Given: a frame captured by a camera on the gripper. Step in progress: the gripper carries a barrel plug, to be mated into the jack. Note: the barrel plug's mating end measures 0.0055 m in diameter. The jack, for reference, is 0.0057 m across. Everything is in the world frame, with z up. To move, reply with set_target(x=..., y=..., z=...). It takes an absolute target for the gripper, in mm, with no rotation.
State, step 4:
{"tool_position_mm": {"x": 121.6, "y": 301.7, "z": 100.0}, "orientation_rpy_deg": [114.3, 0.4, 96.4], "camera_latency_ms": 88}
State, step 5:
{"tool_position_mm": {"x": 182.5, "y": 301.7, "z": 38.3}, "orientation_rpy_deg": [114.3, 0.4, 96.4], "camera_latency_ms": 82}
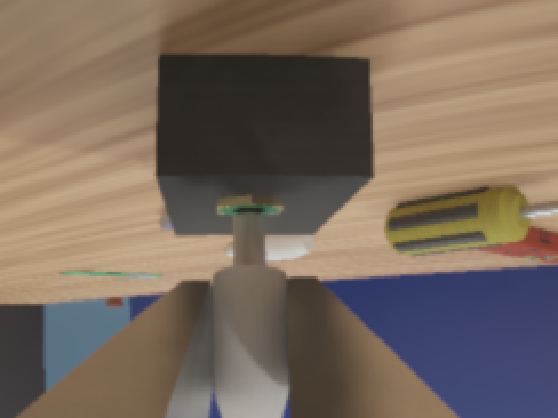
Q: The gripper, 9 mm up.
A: set_target(x=182.5, y=301.7, z=47.3)
